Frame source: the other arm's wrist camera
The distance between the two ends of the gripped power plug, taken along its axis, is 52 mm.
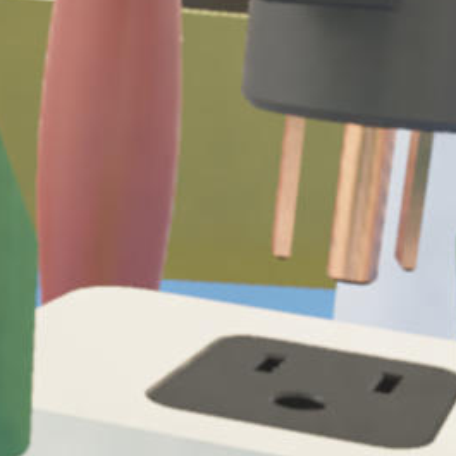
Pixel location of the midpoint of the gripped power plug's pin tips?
(346, 269)
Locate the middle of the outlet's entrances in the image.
(314, 385)
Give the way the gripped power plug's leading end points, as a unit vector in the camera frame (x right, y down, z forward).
[-0.10, 0.96, 0.26]
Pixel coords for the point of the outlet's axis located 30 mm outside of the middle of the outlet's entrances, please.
(348, 84)
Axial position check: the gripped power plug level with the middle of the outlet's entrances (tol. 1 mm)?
no
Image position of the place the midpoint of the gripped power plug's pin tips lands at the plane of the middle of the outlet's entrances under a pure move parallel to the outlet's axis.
(332, 388)
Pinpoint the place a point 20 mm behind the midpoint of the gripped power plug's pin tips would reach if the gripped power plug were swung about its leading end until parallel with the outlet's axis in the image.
(370, 62)
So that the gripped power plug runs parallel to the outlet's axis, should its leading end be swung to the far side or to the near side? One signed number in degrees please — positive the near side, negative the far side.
-2.1
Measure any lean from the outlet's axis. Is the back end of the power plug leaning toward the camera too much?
No
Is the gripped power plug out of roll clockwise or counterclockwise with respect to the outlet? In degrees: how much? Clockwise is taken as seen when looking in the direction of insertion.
counterclockwise, 17.7 degrees
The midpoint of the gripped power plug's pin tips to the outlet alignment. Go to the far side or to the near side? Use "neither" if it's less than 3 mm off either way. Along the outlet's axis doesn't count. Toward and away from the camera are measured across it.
neither
